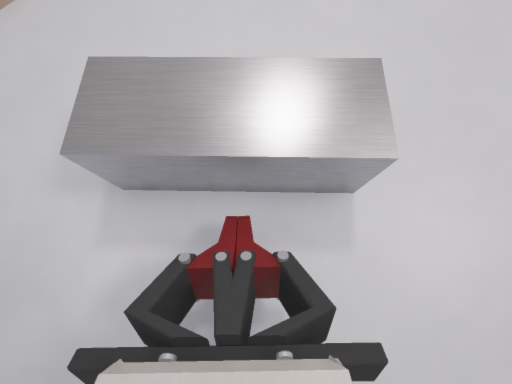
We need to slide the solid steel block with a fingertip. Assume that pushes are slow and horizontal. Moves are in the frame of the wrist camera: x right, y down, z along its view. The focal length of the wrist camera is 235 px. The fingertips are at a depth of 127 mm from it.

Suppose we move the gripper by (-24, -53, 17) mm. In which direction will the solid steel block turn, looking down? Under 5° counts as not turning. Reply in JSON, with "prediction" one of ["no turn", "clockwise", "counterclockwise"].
{"prediction": "clockwise"}

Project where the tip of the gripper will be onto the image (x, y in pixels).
(202, 141)

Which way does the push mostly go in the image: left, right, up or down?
up

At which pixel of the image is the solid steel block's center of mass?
(235, 132)

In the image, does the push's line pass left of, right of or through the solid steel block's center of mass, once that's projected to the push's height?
Left of it

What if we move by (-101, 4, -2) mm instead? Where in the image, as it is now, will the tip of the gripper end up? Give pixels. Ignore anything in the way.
(50, 239)

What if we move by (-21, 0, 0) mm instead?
(201, 231)
